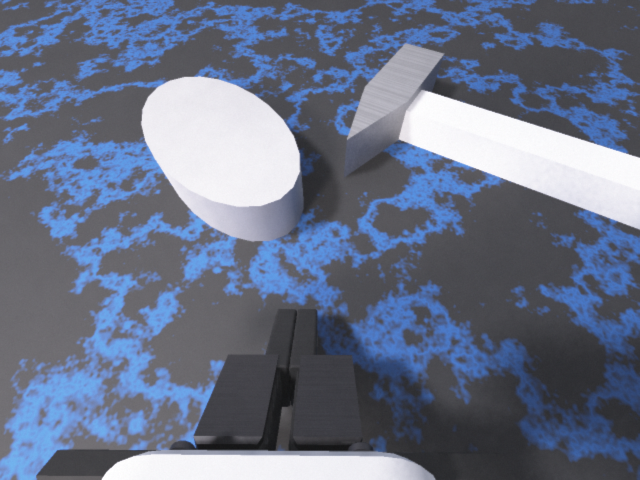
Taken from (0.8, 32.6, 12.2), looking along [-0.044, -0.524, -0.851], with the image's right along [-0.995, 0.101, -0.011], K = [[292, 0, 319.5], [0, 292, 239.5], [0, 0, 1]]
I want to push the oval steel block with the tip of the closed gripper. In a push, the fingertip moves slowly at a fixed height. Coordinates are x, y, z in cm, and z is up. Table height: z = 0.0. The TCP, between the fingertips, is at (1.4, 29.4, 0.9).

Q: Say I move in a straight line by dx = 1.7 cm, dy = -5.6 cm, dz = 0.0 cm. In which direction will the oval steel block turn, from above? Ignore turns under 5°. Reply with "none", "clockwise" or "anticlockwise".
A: none

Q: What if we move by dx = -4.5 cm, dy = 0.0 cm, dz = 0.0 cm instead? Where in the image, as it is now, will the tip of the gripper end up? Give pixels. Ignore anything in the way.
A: (412, 314)
